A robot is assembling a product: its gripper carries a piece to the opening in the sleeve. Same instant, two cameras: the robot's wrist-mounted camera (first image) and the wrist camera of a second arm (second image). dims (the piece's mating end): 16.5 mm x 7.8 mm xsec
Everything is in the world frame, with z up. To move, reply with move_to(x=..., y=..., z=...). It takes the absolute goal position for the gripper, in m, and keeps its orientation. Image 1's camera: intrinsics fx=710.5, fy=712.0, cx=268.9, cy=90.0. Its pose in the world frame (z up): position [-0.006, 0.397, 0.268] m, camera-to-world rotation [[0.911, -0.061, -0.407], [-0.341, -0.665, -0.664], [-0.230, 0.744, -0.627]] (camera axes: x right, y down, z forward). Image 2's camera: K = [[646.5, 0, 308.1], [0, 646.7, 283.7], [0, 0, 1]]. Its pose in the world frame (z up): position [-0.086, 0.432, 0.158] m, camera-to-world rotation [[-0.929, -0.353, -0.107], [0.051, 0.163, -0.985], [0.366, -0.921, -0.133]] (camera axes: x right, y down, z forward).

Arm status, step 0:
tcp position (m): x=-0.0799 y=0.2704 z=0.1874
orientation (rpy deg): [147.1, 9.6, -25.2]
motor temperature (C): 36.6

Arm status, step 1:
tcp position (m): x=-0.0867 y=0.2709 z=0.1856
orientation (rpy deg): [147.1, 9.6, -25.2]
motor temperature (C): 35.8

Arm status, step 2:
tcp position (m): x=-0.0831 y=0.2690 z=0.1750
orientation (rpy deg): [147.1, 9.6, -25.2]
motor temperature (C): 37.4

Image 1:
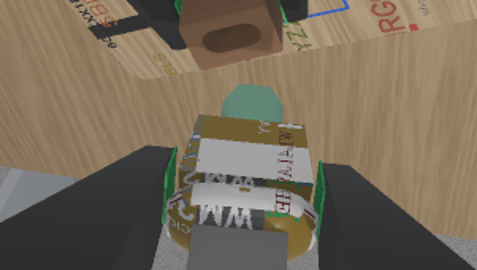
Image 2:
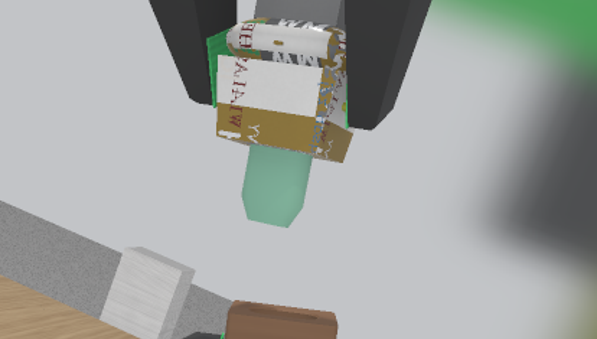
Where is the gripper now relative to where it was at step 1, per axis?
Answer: x=0.0036 y=-0.0019 z=-0.0106
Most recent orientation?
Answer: [147.1, 9.6, -25.2]
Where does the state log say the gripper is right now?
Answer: x=-0.0831 y=0.2690 z=0.1750
